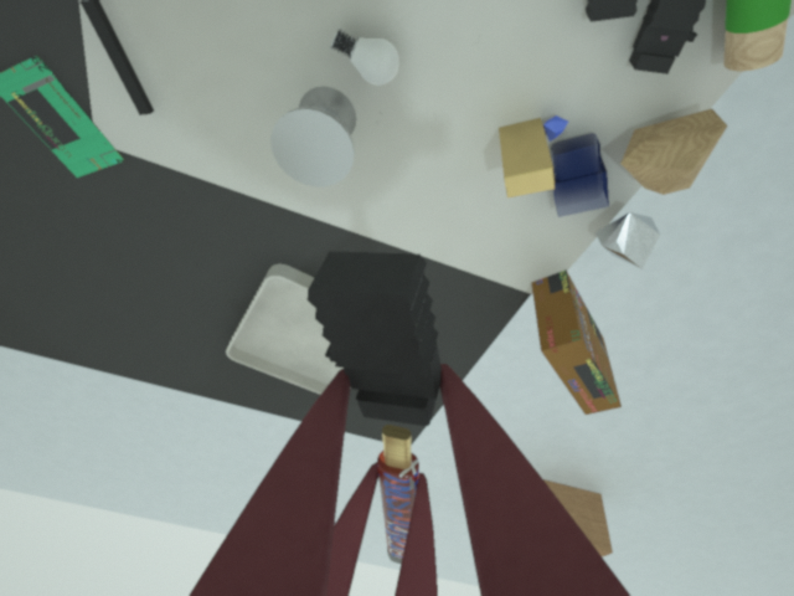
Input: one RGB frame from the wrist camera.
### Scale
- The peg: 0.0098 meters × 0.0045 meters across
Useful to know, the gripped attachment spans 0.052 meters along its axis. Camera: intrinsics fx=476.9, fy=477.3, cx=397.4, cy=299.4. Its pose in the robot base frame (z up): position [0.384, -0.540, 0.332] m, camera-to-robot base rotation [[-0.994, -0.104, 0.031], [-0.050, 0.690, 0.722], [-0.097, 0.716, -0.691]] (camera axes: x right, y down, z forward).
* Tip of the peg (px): [396, 432]
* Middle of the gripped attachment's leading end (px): [401, 399]
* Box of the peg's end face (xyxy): [381, 424, 411, 440]
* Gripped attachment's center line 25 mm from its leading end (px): [386, 347]
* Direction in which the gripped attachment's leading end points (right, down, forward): [0.17, 0.72, 0.68]
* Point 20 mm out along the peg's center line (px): [394, 398]
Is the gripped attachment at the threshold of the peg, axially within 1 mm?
No
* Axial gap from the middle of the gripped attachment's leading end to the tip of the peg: 16.1 mm
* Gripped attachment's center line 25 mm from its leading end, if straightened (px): [399, 348]
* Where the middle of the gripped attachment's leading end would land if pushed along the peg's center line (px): [402, 426]
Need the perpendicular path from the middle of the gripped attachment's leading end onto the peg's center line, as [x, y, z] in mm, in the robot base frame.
[1.8, 0.1, 2.2]
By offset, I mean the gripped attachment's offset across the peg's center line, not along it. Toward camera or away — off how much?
1.9 mm away from the camera.
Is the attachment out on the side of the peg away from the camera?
Yes
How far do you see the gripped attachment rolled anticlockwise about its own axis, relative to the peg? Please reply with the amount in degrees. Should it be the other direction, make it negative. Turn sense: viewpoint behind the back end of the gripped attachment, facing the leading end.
-1
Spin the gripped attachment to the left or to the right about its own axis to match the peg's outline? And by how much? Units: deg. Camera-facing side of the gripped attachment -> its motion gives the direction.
1° right
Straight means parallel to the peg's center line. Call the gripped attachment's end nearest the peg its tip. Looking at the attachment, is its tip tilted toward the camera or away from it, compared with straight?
toward
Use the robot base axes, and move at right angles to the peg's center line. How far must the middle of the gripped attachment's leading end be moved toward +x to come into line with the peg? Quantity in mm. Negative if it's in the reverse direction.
1.8
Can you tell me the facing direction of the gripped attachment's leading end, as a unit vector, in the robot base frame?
[-0.22, 0.97, 0.03]
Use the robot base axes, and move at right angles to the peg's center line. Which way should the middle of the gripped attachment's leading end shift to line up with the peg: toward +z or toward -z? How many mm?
2.2 mm +z
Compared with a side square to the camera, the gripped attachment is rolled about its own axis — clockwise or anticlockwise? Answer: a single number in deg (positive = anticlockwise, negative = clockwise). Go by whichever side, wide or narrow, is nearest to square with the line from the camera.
-28
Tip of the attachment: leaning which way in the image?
Right
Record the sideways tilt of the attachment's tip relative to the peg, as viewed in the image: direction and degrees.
Right, 8°
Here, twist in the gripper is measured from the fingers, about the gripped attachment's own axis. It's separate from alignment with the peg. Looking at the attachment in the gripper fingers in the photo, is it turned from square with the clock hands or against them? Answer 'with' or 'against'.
with
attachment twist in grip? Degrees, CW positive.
+17°
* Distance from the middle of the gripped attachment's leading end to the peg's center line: 2.8 mm
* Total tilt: 9°
